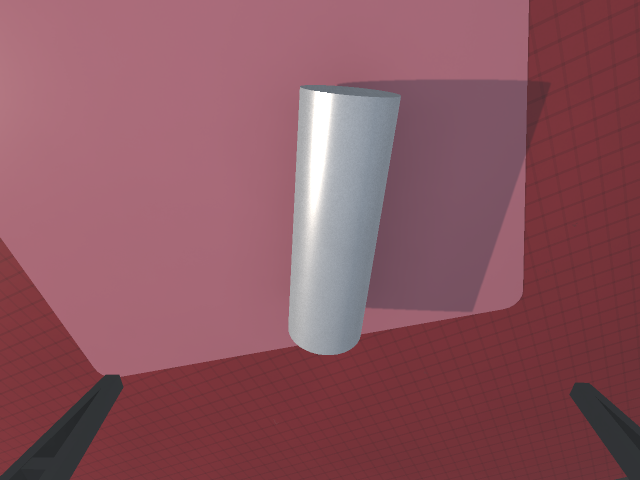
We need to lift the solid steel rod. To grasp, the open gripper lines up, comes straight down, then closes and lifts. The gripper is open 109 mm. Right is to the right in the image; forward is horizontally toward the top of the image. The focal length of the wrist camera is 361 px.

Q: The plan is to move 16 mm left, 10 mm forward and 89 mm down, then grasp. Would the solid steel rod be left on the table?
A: No

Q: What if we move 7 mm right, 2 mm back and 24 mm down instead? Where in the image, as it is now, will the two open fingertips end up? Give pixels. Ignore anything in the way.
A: (187, 322) and (545, 328)
